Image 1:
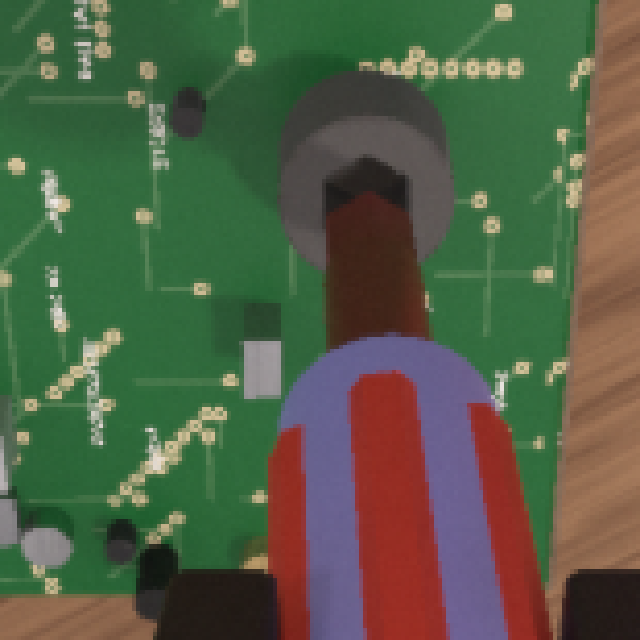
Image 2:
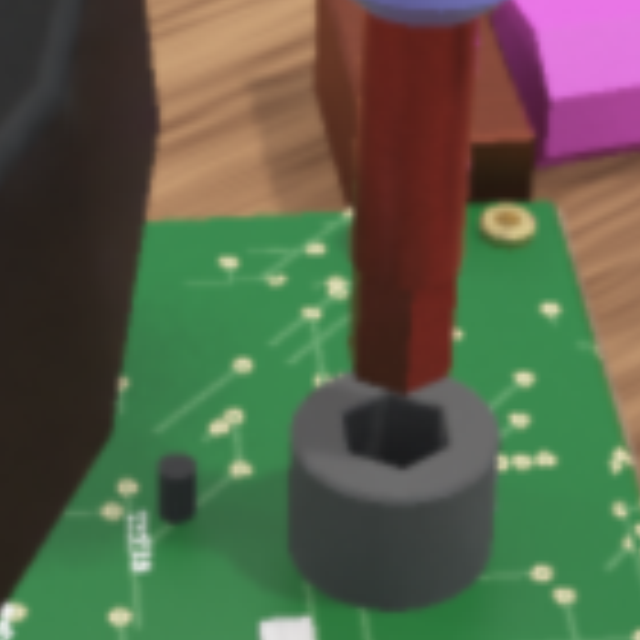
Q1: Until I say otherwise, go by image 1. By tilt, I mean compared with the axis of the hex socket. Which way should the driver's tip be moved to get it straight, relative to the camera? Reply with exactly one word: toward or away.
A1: toward
